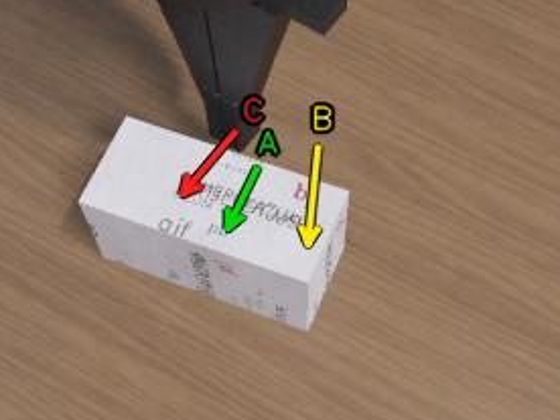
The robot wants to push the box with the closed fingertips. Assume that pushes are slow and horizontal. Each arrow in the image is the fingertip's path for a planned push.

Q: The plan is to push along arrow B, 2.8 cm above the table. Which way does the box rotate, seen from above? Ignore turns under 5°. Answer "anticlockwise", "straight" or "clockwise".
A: clockwise
